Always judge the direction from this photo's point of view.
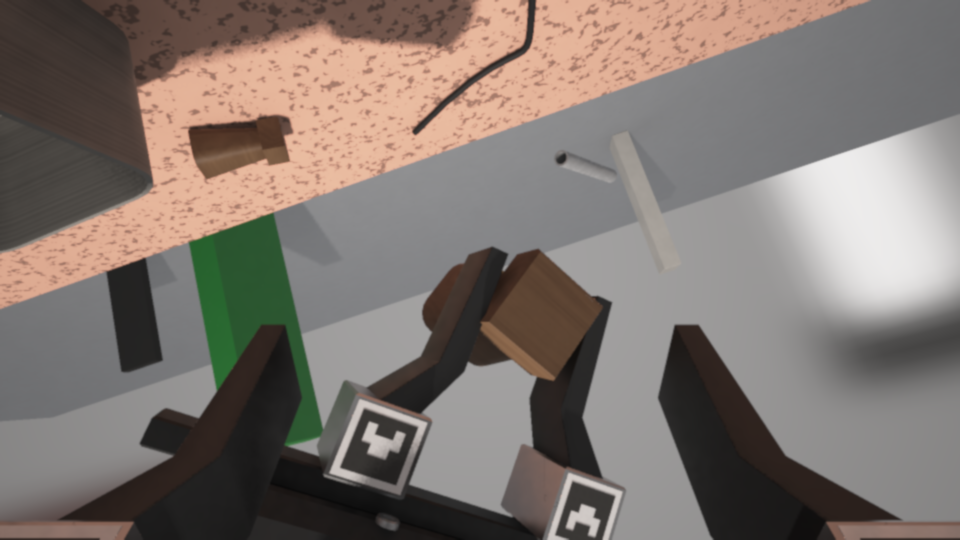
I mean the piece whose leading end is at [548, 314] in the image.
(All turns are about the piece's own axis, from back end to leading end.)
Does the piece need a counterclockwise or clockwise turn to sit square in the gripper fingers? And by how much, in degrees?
counterclockwise, 17°
